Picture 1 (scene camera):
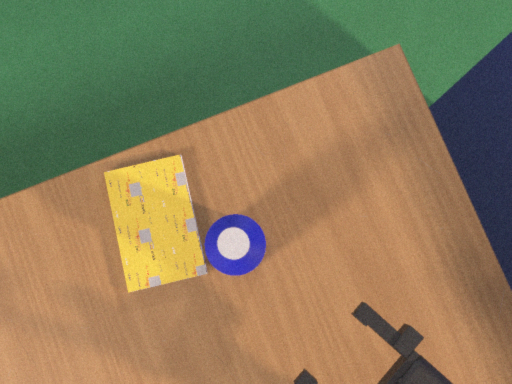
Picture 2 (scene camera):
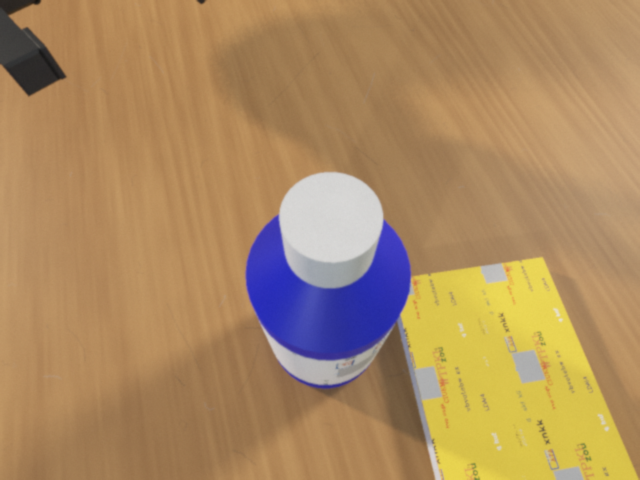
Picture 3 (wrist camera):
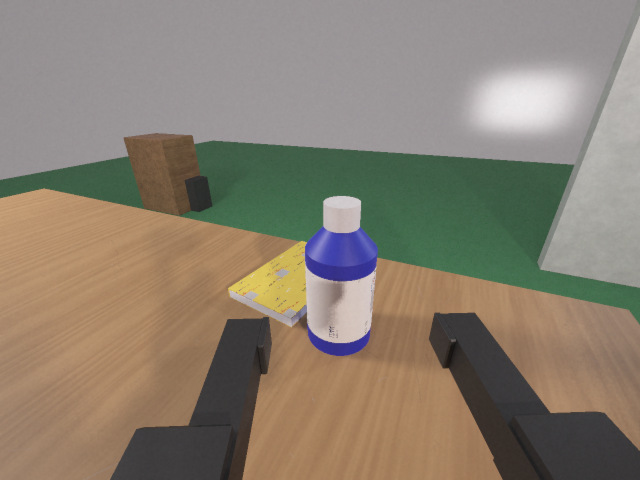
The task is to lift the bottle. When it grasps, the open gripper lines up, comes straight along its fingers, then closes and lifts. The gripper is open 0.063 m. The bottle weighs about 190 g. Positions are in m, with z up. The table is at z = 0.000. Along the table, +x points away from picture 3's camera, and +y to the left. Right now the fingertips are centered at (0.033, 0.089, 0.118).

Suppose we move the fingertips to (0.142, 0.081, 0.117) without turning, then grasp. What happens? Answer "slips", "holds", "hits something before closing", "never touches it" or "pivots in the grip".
slips
